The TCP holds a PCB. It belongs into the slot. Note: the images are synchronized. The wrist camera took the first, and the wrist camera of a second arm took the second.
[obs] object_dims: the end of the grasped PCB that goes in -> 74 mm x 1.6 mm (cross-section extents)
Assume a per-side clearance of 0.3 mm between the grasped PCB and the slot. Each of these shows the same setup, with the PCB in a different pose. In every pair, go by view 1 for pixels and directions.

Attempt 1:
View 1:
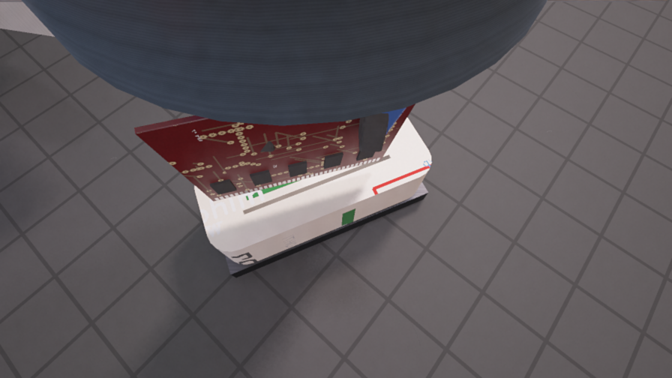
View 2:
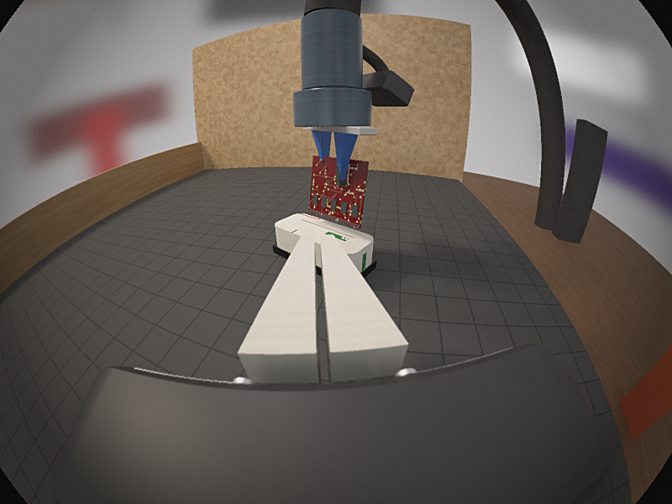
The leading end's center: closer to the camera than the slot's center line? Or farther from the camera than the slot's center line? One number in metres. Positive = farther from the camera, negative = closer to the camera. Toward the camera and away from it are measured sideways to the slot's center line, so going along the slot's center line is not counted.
-0.0023
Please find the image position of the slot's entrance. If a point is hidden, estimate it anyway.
[319, 183]
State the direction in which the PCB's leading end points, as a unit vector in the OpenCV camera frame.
[-0.08, 0.28, 0.96]

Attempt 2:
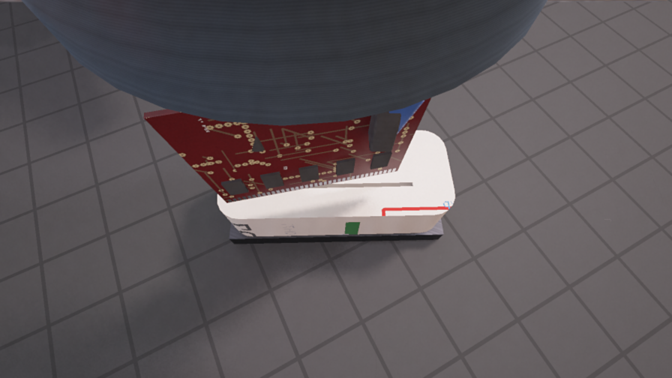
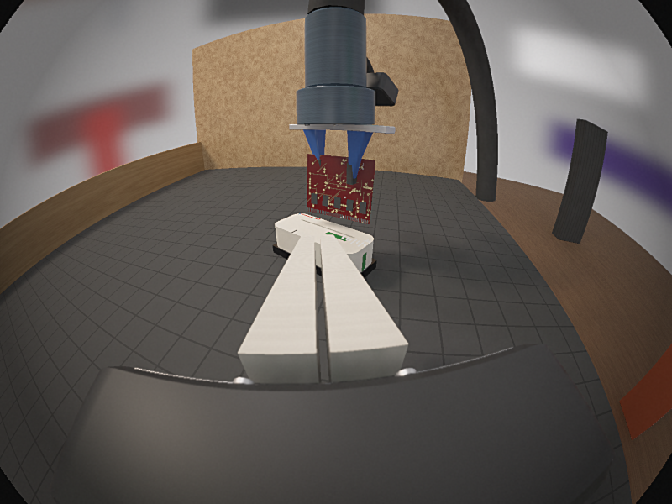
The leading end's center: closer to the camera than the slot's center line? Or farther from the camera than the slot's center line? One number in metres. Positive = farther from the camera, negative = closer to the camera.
-0.0057
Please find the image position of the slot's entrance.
[334, 185]
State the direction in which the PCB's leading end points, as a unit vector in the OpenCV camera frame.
[0.00, 0.36, 0.93]

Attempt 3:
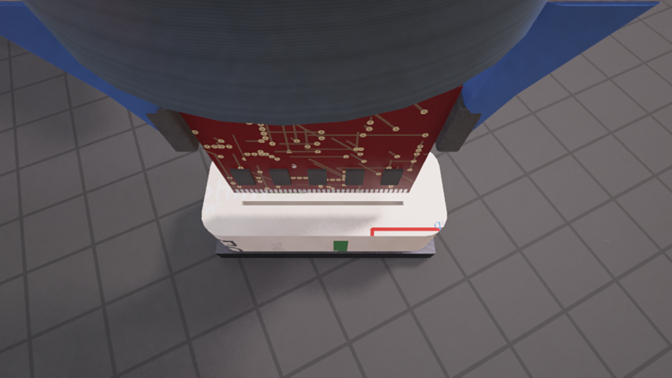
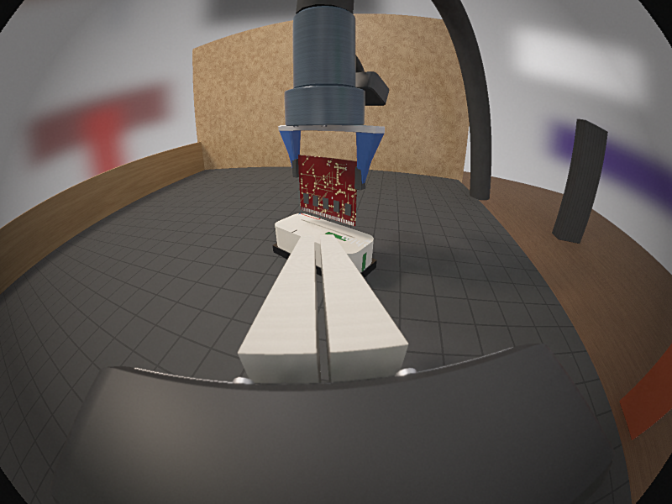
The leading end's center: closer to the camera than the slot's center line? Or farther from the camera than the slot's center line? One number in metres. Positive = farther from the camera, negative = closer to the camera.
0.0000
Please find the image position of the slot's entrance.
[322, 203]
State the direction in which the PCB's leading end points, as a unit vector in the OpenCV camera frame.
[0.00, 0.43, 0.90]
